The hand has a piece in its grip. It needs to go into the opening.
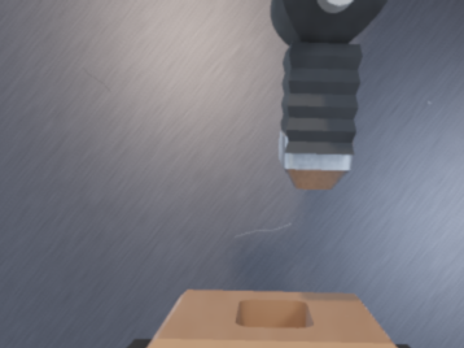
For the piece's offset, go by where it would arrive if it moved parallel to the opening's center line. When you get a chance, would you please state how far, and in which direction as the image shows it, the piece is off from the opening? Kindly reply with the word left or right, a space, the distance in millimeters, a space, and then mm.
right 8 mm

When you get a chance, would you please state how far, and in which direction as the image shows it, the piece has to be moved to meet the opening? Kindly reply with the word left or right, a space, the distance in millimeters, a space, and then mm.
left 8 mm

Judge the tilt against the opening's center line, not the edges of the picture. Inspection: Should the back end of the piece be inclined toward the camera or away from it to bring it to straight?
The back end should be inclined 7.0° away from the camera.
